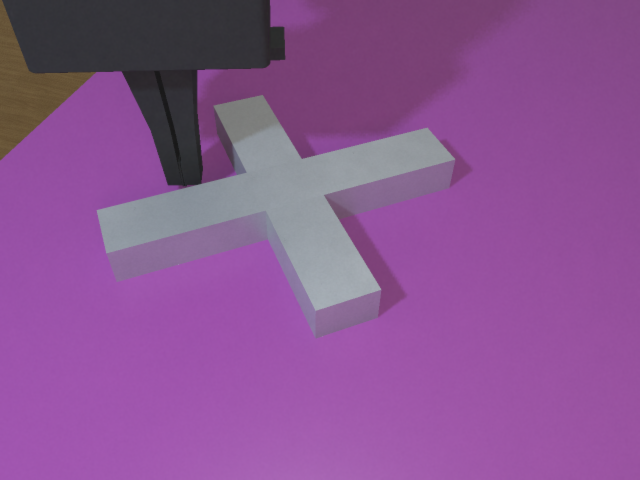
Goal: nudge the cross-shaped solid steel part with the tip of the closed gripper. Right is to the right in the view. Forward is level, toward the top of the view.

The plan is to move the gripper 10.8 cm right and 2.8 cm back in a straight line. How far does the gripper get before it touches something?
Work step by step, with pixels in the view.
Path of the gripper's tip: (186, 178) to (415, 220)
Height above the table: 0.5 cm to 0.5 cm
After 1.9 cm, a finger hits the cross-shaped solid steel part at (238, 155).
Answer: About 1.9 cm
